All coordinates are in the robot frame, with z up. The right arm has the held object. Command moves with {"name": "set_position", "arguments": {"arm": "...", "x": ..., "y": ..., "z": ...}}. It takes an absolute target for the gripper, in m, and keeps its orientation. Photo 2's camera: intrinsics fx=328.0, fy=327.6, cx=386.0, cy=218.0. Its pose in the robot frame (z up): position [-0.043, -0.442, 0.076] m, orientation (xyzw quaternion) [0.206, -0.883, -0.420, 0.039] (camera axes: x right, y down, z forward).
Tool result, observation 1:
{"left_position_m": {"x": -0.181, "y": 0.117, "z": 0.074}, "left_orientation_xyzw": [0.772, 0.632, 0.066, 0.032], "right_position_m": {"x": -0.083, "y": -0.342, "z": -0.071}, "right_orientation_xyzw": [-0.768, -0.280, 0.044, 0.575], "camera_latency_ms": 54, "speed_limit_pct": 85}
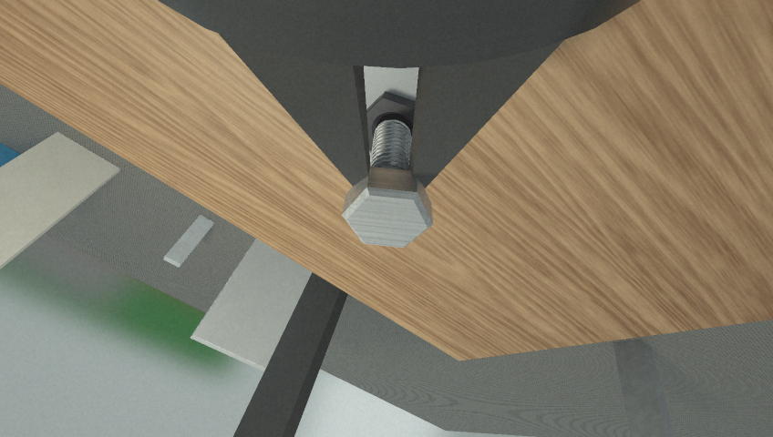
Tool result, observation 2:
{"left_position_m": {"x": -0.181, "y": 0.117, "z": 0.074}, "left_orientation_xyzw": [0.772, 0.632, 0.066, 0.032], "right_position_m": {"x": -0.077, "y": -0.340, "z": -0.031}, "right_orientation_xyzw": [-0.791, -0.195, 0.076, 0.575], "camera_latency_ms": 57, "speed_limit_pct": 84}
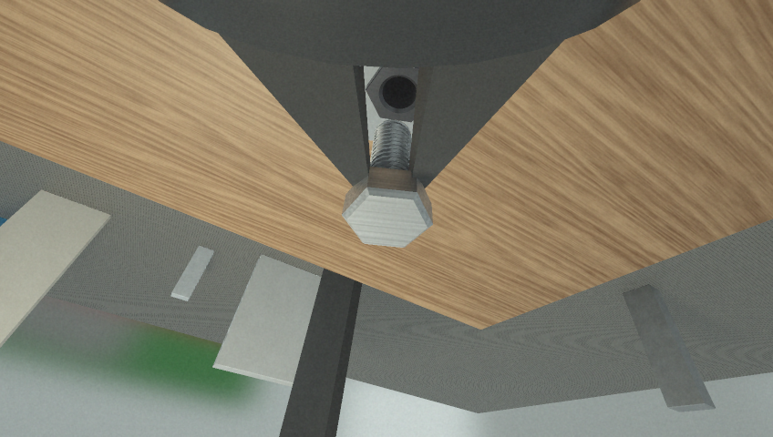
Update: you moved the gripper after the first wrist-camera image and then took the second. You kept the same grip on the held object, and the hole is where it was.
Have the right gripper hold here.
{"name": "set_position", "arguments": {"arm": "right", "x": -0.077, "y": -0.340, "z": -0.031}}

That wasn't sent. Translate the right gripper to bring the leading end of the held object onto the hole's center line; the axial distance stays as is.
{"name": "set_position", "arguments": {"arm": "right", "x": -0.078, "y": -0.339, "z": -0.031}}
